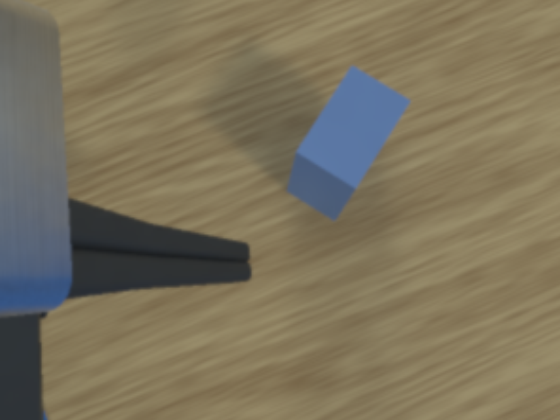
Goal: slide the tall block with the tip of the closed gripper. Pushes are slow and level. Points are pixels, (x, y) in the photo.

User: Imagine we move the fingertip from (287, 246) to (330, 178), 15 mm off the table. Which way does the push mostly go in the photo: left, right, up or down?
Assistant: up

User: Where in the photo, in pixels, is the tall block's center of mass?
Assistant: (342, 150)

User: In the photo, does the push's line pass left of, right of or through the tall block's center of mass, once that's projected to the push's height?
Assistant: Through it

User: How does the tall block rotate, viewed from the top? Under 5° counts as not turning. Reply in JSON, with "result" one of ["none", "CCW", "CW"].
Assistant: {"result": "none"}
